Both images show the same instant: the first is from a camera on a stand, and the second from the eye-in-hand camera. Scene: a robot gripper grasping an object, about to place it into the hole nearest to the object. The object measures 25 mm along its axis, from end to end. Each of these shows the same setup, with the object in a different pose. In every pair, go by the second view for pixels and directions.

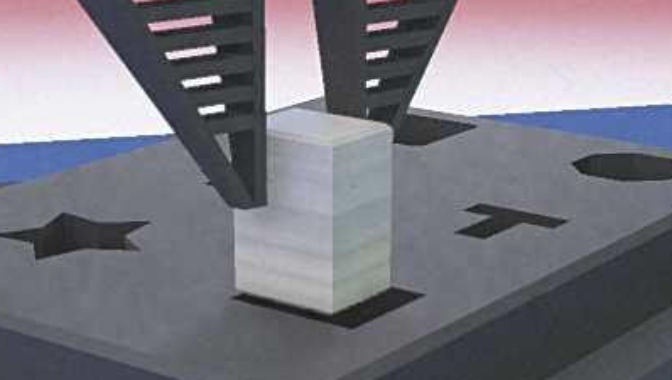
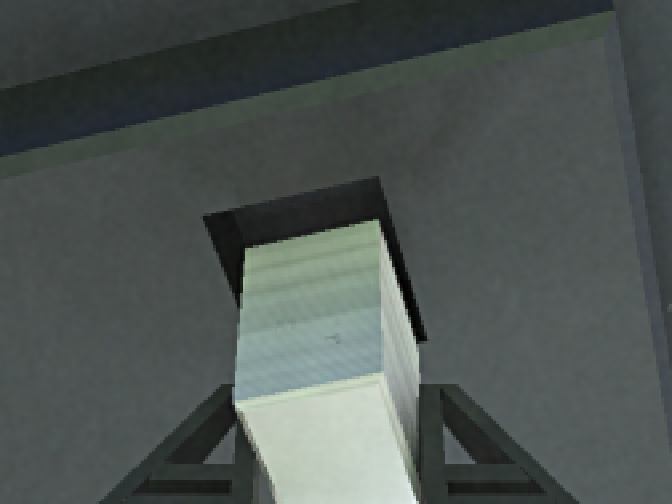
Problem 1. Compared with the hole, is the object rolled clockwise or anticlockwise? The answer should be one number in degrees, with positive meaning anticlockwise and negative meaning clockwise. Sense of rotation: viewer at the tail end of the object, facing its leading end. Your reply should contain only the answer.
0
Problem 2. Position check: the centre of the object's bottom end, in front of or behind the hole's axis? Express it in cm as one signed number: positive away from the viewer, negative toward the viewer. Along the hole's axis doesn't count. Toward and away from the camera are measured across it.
+0.2
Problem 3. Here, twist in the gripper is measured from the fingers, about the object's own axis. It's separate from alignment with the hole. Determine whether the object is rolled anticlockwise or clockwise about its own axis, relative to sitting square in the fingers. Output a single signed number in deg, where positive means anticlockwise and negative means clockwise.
+15

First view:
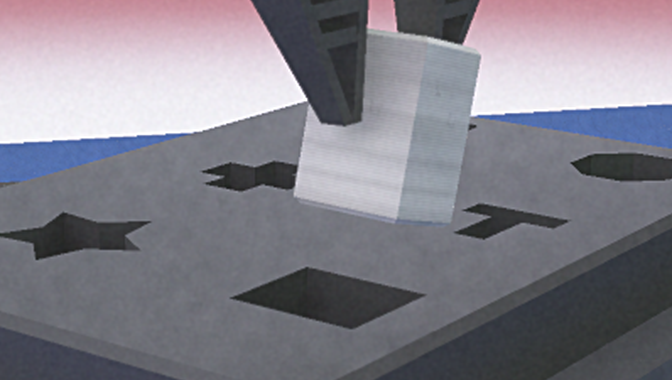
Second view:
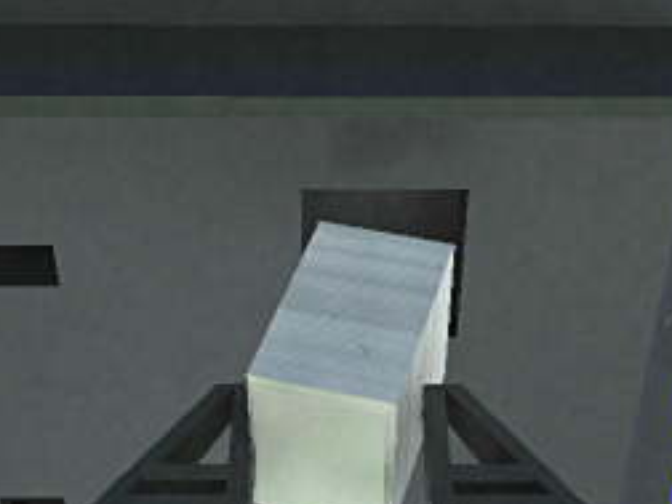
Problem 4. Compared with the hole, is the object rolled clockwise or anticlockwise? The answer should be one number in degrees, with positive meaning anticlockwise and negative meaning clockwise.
0
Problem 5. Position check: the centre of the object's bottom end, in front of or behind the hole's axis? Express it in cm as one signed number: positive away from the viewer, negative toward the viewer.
-0.7
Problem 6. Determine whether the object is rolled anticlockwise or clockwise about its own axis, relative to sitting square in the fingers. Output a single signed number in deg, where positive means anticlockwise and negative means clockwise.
0
